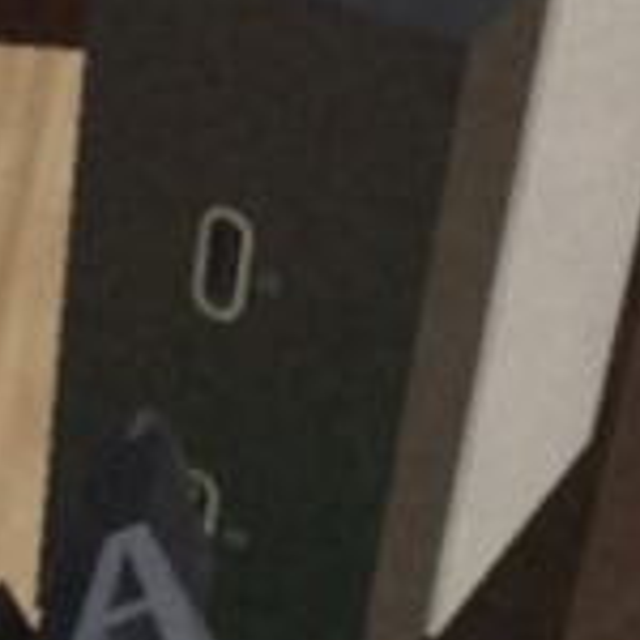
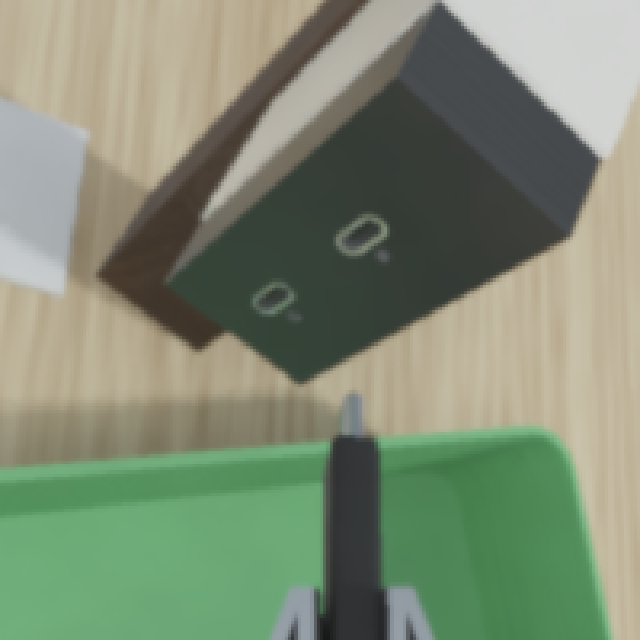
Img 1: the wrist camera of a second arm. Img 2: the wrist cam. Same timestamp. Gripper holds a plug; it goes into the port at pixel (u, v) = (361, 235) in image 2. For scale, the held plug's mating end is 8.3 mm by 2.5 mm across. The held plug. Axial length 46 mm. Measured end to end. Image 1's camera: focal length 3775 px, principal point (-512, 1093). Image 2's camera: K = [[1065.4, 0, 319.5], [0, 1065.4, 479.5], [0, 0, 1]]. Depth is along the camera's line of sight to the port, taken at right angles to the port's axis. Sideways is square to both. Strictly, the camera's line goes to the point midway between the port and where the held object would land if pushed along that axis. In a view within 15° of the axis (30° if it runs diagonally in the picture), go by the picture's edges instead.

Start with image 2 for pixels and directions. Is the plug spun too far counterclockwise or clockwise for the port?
Counterclockwise
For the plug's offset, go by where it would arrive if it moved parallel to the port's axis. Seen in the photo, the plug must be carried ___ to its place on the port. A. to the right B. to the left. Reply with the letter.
B
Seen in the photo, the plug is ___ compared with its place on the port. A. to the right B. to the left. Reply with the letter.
A
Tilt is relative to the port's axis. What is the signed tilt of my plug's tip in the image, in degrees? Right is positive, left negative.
-22°
